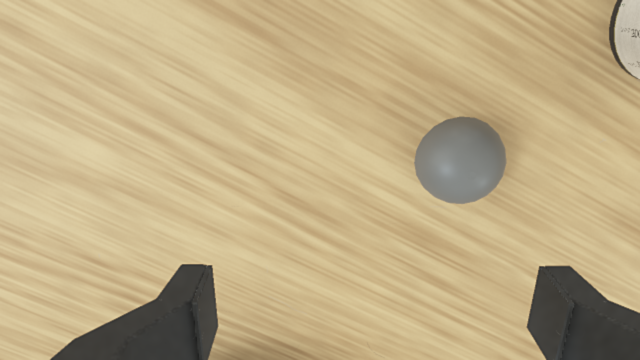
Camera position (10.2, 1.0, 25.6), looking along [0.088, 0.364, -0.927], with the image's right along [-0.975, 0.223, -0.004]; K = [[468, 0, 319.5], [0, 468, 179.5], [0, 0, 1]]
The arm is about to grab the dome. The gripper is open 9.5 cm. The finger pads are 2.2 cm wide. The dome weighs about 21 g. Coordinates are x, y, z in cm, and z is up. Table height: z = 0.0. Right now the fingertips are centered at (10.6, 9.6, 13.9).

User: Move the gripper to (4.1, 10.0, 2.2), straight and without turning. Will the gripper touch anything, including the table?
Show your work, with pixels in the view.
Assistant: Path of the gripper's tip: (373, 296) to (474, 144)
Height above the table: 13.9 cm to 2.2 cm
Nothing is in the way.
Answer: No.

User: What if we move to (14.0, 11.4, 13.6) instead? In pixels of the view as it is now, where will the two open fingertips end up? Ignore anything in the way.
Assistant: (133, 352) and (424, 353)

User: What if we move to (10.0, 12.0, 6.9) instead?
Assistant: (276, 244) and (485, 244)

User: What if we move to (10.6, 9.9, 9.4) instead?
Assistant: (241, 232) and (485, 233)

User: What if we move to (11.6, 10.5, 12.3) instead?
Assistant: (205, 293) and (484, 294)
